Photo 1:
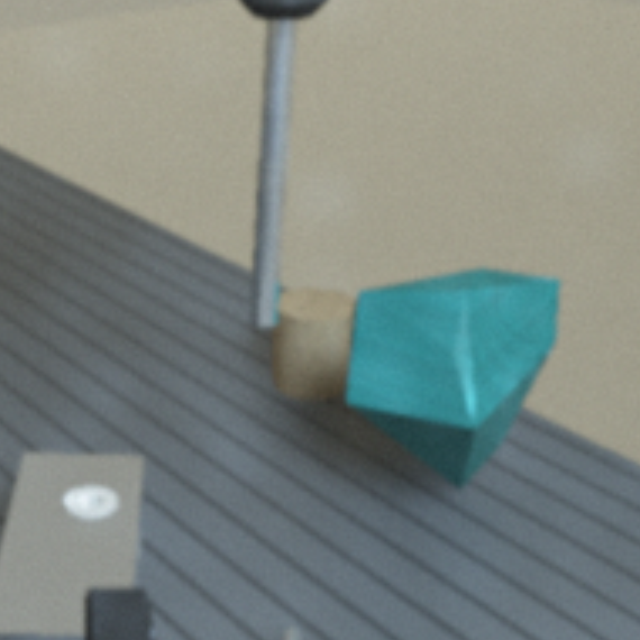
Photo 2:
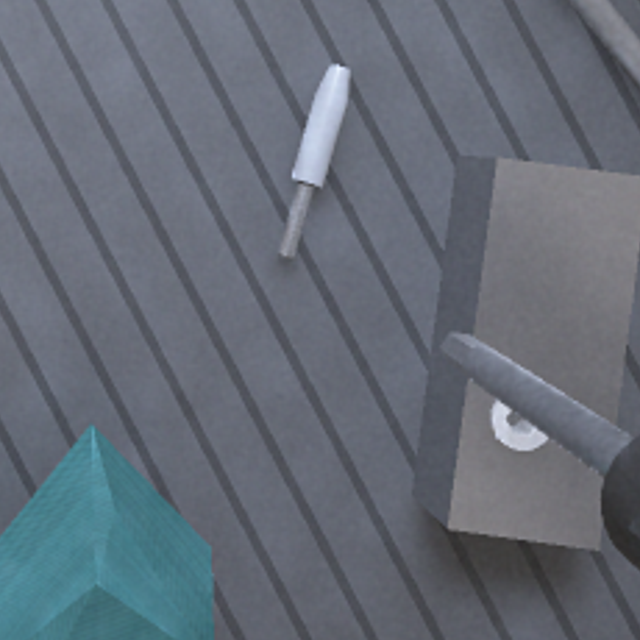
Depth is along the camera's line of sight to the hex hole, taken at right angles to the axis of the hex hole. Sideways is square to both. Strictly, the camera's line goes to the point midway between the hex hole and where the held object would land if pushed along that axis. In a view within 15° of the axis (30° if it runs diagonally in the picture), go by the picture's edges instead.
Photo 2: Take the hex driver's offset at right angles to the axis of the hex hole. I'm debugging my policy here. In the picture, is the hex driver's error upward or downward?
Upward

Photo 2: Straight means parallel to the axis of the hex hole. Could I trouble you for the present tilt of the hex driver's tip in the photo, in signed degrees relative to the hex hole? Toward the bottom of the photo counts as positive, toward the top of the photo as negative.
-3°

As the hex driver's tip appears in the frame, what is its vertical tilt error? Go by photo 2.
Tip tilted up

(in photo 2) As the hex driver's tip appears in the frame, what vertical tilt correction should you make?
Tip tilted down

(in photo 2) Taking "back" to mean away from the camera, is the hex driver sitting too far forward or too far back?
too far forward
